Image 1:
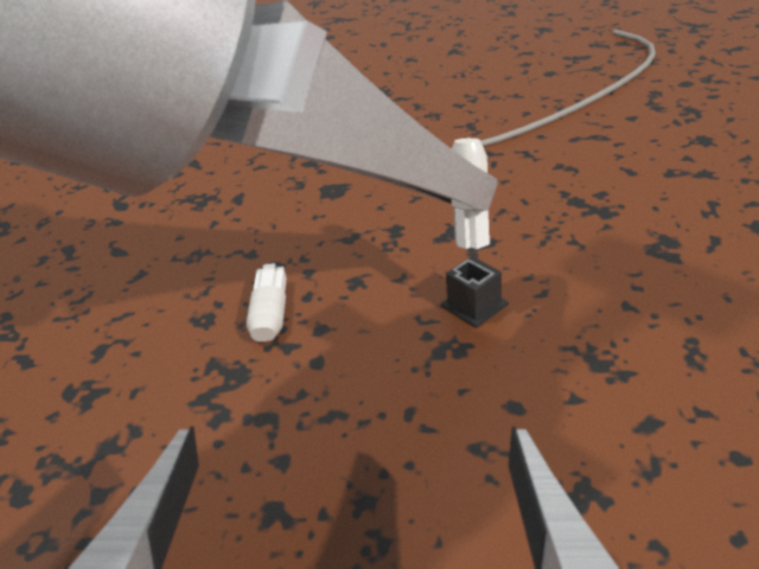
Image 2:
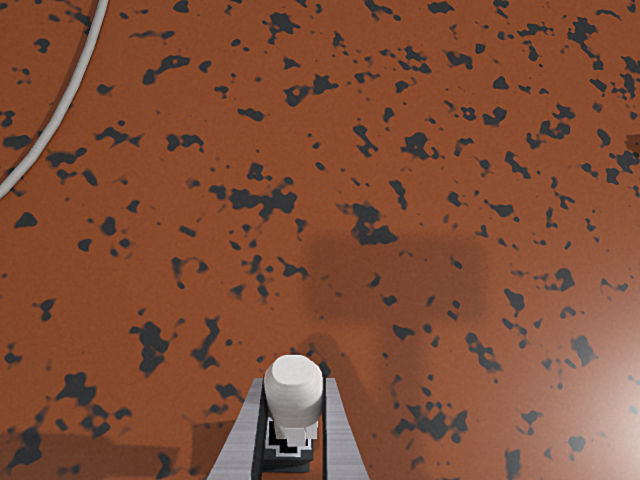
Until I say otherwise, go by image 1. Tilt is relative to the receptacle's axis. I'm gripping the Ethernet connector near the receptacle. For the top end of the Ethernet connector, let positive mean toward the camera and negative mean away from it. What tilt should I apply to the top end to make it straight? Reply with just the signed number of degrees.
17

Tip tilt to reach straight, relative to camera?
17° away from the camera.
